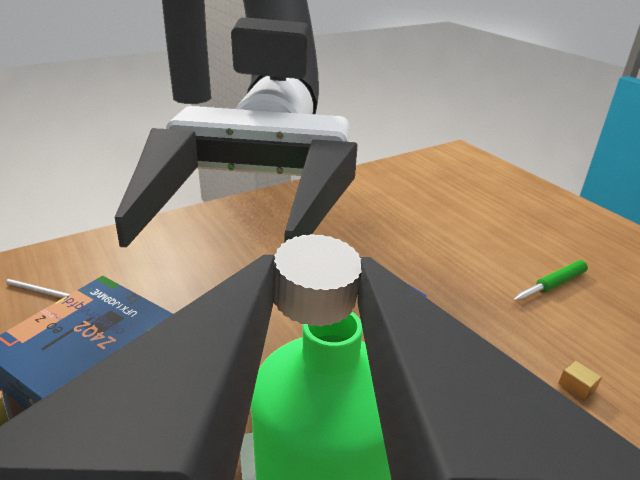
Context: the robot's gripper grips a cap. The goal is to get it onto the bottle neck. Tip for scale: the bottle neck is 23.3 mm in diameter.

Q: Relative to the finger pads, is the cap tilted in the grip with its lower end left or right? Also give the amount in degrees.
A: 4° left
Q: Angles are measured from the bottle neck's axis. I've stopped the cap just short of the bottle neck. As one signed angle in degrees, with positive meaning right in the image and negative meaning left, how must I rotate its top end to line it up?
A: -4°
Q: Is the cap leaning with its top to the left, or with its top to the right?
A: Top to the right
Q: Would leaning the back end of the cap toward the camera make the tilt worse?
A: Yes
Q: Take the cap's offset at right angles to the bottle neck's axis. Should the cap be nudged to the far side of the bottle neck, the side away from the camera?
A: Yes
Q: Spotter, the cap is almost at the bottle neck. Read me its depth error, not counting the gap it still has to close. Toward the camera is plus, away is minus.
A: +11.5 mm
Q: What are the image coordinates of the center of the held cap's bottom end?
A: (314, 295)
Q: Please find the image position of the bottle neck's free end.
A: (332, 324)
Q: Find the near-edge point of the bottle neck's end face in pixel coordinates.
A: (332, 345)
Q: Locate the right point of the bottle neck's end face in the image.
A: (361, 326)
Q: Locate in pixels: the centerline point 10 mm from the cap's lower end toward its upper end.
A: (317, 273)
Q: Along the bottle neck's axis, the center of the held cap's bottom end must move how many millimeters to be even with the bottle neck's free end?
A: 23.5 mm
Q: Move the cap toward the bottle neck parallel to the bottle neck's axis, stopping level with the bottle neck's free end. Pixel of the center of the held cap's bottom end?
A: (312, 345)
